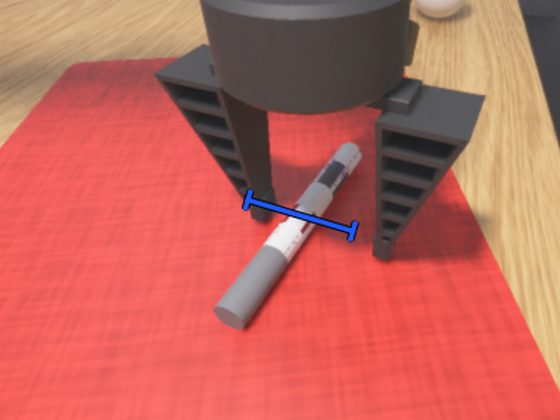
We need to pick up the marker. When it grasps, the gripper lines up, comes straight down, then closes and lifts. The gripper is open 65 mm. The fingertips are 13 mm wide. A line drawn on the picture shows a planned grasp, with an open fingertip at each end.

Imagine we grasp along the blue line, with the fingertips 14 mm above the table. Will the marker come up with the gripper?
No.
